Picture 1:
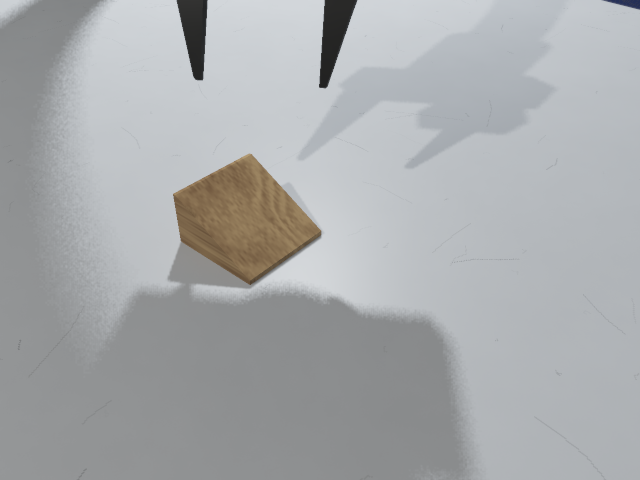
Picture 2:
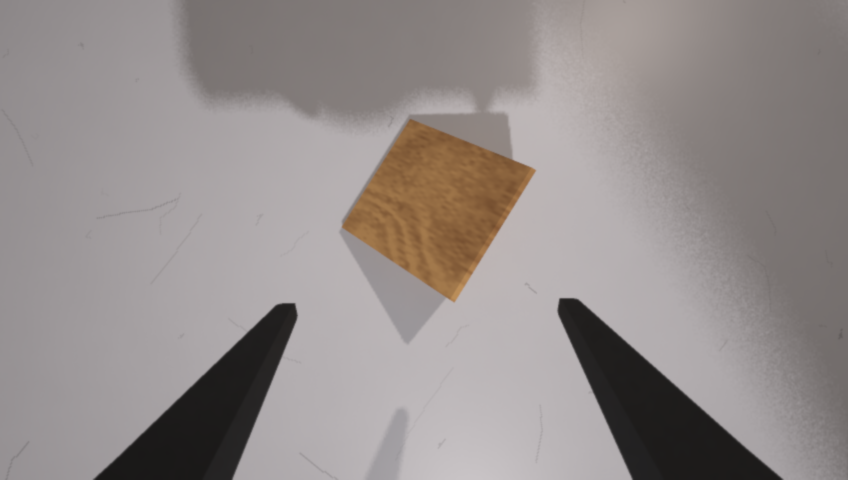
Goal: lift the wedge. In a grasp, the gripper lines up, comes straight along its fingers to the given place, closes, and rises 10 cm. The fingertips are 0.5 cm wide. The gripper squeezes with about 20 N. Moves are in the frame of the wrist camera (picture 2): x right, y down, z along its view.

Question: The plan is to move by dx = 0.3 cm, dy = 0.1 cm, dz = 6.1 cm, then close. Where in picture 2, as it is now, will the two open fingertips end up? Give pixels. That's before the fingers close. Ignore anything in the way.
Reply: (352, 285) and (512, 282)

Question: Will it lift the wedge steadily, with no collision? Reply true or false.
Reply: false
